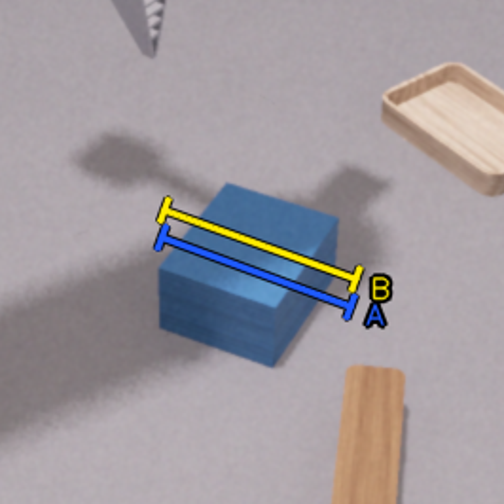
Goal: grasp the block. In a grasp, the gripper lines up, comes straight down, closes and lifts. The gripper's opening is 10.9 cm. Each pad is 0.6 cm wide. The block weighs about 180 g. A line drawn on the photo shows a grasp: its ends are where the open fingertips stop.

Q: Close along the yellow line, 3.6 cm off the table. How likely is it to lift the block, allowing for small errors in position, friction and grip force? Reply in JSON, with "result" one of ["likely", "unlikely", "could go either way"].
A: {"result": "likely"}
